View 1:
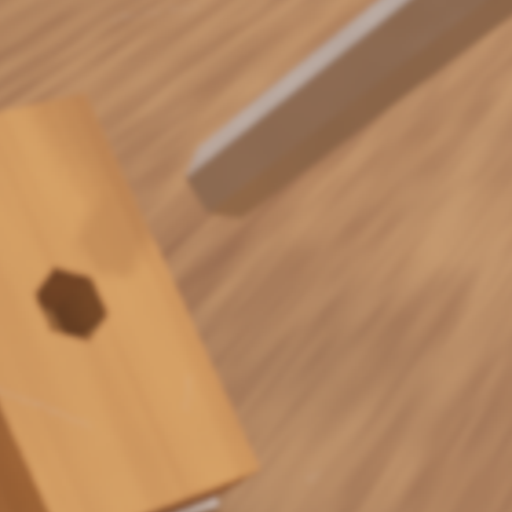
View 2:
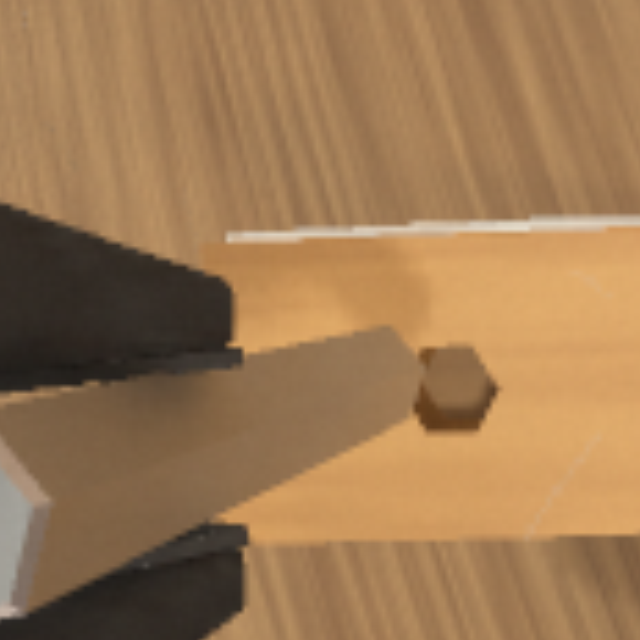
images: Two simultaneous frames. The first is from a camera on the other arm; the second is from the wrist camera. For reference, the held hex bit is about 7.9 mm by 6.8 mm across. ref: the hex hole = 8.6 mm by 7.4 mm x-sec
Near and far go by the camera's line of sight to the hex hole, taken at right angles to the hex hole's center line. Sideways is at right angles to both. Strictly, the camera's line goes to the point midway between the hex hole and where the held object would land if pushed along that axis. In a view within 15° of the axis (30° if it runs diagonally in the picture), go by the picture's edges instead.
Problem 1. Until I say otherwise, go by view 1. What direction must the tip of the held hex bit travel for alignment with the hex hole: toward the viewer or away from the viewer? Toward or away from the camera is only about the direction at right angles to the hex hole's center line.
Toward
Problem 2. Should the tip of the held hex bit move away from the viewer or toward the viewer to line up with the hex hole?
Toward
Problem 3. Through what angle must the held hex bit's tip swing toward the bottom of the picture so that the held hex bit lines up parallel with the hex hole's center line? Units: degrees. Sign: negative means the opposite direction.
2
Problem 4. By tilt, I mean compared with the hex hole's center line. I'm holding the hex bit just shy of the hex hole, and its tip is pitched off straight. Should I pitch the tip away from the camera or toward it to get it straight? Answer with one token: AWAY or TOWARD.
AWAY
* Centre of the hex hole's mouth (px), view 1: (71, 304)
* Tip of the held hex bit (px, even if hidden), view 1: (217, 185)
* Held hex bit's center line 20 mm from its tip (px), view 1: (336, 93)
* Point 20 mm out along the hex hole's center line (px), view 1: (163, 225)
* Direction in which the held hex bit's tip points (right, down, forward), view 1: [-0.58, 0.29, 0.76]
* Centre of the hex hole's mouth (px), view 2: (449, 390)
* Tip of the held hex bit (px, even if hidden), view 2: (375, 376)
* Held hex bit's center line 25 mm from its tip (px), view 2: (294, 404)
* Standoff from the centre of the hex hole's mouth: 25.6 mm
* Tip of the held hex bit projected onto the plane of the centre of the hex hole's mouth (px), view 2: (437, 346)
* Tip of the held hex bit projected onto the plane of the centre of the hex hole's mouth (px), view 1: (96, 288)
